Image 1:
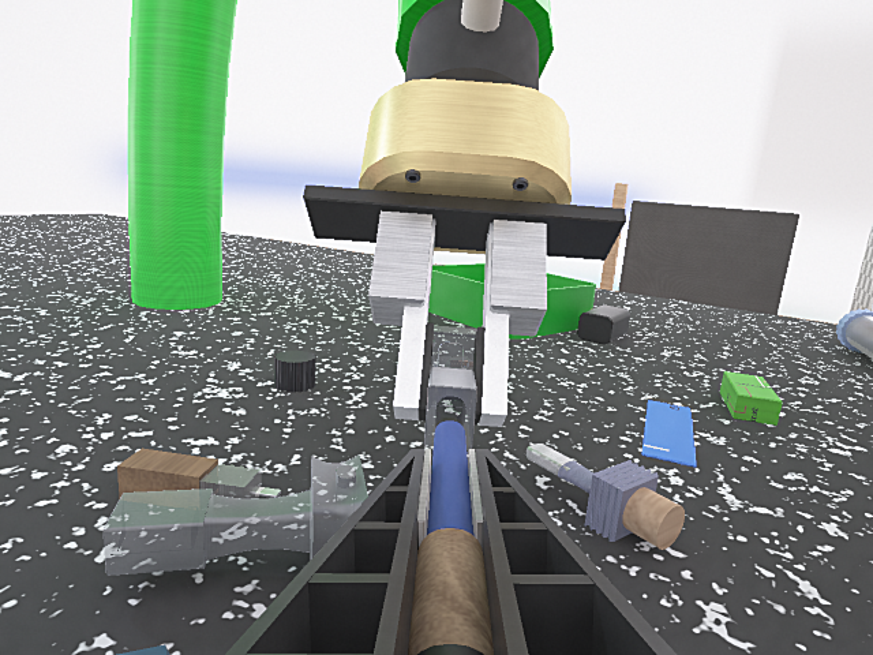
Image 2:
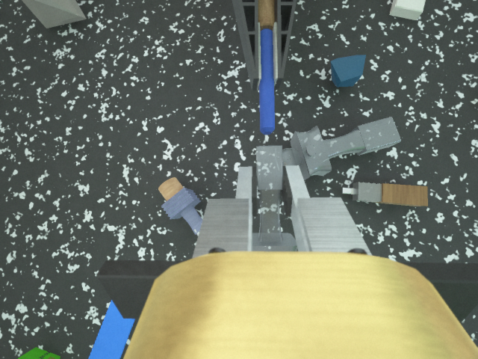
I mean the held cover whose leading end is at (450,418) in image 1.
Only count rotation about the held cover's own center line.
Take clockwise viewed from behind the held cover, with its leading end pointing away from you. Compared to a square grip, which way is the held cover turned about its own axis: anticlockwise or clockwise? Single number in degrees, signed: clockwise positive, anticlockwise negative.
0.0
